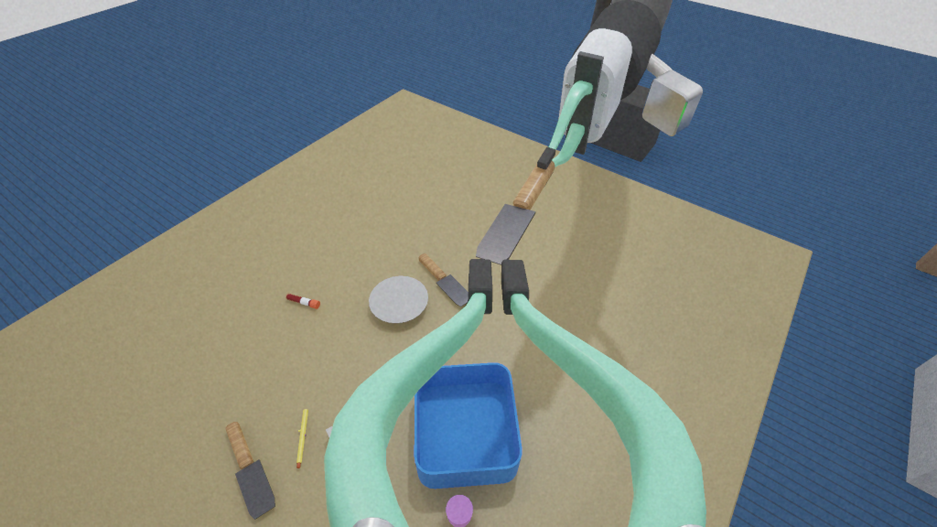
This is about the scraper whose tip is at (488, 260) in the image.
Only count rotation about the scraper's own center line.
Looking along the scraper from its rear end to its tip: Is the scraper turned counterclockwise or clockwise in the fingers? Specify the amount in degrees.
7° clockwise
